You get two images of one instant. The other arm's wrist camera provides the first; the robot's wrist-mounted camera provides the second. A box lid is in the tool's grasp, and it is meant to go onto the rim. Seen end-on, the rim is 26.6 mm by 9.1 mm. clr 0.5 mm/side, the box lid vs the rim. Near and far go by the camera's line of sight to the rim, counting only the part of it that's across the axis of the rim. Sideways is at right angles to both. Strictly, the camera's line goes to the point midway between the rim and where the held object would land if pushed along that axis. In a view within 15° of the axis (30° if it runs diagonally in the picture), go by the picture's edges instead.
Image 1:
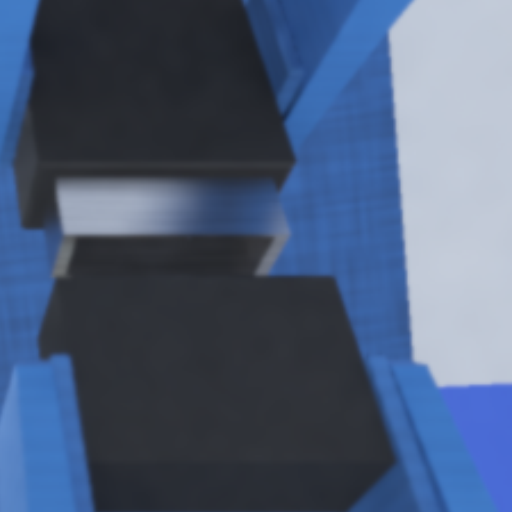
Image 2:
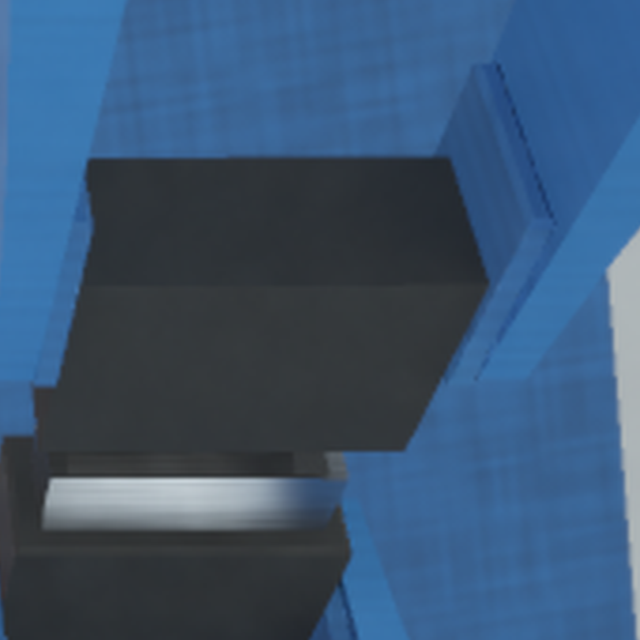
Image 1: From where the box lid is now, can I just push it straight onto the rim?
Yes. It's lined up and straight, so slide it straight on.
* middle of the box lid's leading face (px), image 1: (179, 306)
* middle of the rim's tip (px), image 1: (167, 256)
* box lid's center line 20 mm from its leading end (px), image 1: (215, 467)
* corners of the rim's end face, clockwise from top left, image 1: (63, 234), (290, 234), (265, 277), (51, 277)
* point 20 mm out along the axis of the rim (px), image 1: (201, 406)
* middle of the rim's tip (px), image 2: (192, 438)
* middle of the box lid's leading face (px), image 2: (208, 391)
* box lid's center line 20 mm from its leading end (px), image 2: (260, 240)
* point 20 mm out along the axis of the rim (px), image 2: (240, 298)
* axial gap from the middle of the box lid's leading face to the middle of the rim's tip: 7 mm
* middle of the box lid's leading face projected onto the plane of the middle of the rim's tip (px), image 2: (192, 438)
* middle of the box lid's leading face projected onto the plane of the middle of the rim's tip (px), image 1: (167, 256)
